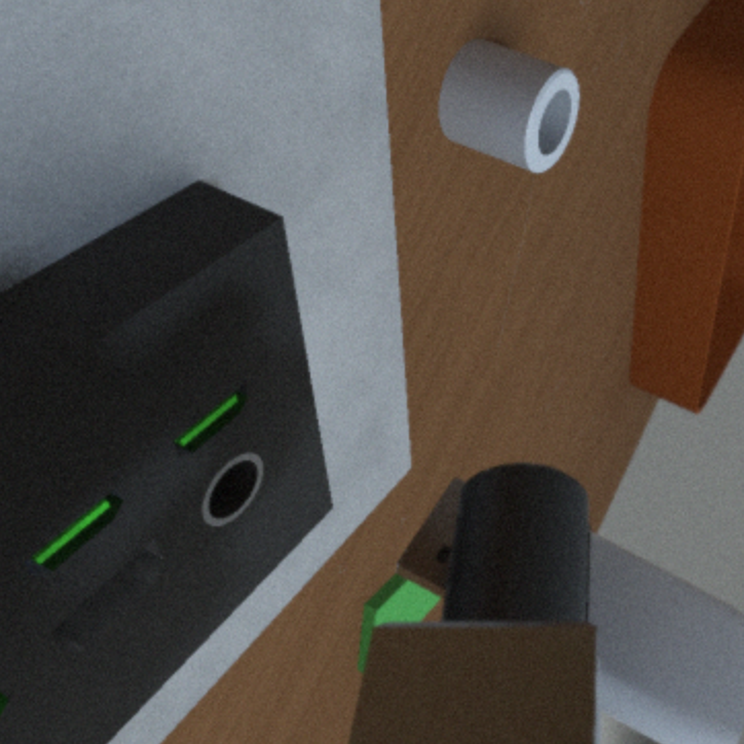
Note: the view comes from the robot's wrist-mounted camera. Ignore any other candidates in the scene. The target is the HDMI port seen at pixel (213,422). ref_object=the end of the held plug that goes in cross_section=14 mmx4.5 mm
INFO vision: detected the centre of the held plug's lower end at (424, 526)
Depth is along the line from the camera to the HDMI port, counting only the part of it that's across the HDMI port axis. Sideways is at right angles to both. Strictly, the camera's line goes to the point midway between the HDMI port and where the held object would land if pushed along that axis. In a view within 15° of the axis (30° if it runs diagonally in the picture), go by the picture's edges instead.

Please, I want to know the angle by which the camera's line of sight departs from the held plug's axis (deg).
80°

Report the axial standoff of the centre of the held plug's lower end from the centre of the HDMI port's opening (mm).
44.8 mm

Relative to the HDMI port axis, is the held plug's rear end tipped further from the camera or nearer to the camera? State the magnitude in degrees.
further, 11°

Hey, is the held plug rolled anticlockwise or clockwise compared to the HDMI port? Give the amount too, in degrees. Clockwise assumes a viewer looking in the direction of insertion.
anticlockwise, 5°

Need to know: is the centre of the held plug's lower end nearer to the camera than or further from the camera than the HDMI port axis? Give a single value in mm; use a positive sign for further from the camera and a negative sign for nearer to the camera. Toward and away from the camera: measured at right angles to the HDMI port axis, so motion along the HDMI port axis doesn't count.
-15.0

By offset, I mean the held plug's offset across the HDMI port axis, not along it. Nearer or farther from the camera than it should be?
nearer
